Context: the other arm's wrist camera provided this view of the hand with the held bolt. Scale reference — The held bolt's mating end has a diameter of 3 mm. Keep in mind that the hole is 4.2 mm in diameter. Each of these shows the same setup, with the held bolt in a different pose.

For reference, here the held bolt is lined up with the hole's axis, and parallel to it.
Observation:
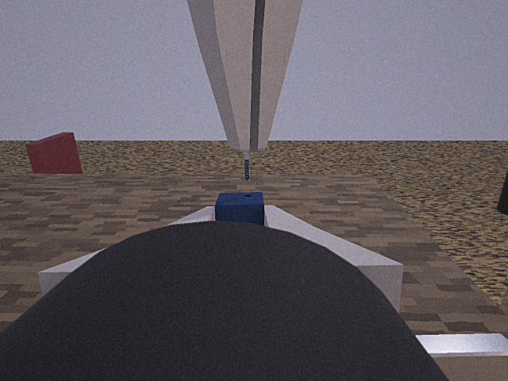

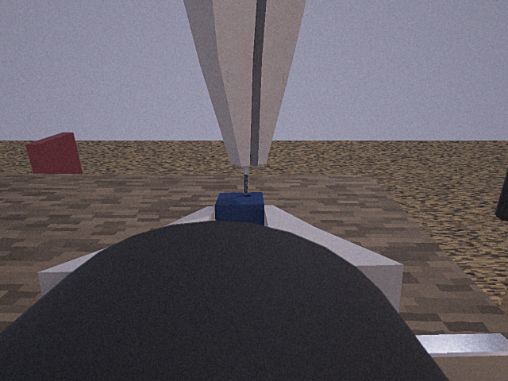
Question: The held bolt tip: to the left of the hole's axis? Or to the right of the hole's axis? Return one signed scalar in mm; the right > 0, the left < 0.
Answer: -1.0

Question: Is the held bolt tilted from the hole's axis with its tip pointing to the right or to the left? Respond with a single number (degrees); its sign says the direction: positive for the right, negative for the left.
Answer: -3

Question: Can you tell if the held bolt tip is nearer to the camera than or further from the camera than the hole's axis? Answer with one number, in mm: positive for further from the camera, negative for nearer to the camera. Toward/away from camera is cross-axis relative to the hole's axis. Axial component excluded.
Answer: 2.5
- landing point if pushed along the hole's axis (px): (245, 194)
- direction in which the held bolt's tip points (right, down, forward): [-0.04, 0.95, 0.30]

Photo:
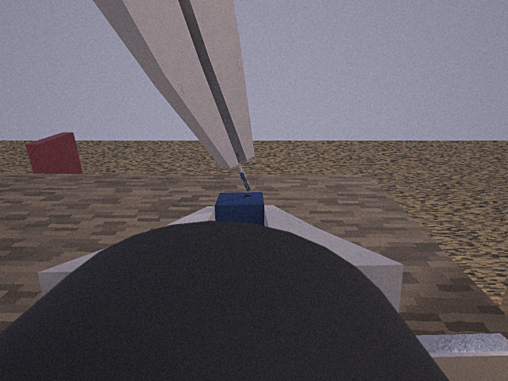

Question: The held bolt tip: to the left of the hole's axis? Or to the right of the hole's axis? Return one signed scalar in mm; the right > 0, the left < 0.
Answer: 0.8

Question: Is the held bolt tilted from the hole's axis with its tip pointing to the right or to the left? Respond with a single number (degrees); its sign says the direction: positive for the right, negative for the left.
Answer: 21

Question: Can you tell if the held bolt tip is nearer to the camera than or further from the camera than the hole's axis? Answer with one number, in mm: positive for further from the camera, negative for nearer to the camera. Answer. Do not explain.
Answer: -0.6
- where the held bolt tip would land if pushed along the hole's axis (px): (249, 196)
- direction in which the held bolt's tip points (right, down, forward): [0.38, 0.88, 0.28]

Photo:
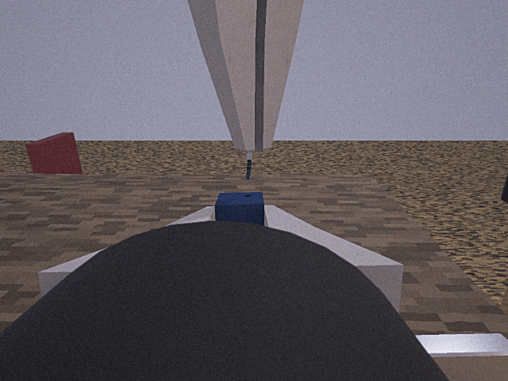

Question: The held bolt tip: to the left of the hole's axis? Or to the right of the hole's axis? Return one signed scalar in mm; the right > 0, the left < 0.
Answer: 0.3

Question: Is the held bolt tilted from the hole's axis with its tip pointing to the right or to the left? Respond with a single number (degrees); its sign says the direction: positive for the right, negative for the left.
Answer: -6

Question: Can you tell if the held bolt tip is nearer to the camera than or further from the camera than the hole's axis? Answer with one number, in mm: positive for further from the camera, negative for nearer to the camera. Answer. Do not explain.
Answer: 0.1
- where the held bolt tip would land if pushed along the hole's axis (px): (248, 195)
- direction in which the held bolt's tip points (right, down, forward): [-0.09, 0.98, 0.19]
